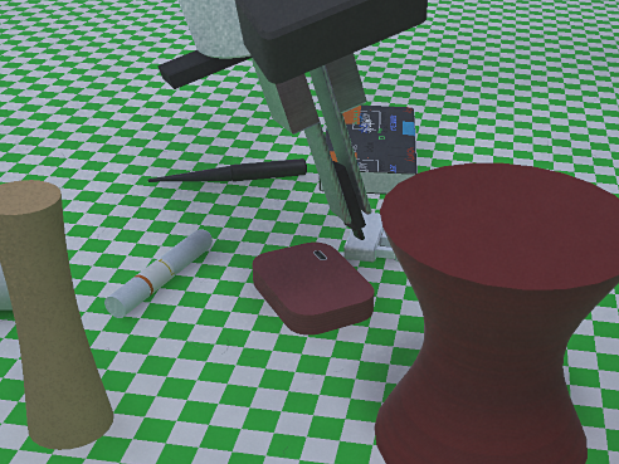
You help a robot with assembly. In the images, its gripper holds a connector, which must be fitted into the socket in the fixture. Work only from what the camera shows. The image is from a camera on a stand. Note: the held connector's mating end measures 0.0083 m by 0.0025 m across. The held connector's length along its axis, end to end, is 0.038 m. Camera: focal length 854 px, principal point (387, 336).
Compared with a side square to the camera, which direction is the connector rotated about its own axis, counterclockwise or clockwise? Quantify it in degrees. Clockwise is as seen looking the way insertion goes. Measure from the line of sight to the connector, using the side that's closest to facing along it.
Can't tell exactly from this view: somewhere between 5.0° clockwise and 29.0° counterclockwise. A closer look or another angle would help.
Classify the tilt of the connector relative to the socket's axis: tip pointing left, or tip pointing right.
right
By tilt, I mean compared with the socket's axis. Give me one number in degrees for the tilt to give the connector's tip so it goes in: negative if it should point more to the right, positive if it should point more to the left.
+19.3°
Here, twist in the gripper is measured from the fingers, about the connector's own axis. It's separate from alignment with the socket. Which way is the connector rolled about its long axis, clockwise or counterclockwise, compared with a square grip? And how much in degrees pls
Can't tell exactly from this view: somewhere between 2.0° clockwise and 32.0° counterclockwise. A closer look or another angle would help.
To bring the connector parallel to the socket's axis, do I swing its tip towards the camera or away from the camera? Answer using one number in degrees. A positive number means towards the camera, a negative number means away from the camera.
0.3
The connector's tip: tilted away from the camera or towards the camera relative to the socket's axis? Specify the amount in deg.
away, 0.3°
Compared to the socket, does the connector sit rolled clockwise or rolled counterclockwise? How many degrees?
Unclear from this view: probably between 17.0° clockwise and 17.0° counterclockwise. A closer look or another angle would help.
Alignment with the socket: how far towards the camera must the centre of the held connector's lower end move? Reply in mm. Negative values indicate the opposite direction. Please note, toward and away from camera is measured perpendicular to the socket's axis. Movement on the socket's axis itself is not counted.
3
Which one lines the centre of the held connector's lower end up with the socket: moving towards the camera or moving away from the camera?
towards
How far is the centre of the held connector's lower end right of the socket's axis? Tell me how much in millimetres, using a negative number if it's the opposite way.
19
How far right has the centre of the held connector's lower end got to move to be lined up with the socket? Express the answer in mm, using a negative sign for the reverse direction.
-19
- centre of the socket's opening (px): (320, 255)
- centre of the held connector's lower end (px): (359, 237)
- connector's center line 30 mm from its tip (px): (339, 182)
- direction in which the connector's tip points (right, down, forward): [0.29, 0.77, 0.57]
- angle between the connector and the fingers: 2.3°
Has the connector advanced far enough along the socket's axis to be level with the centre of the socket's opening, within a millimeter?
no
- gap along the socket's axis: 8 mm
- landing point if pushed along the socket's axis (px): (359, 252)
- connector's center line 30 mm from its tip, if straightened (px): (361, 179)
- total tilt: 19.3°
